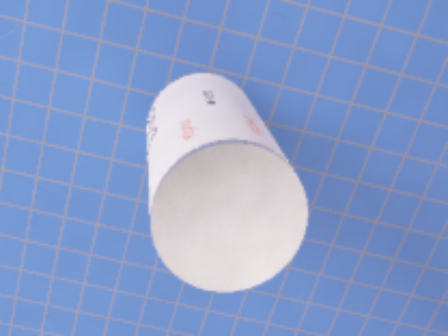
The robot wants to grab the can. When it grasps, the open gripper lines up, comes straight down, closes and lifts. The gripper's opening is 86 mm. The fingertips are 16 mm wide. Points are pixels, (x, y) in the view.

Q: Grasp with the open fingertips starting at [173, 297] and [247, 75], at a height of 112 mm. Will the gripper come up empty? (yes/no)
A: no
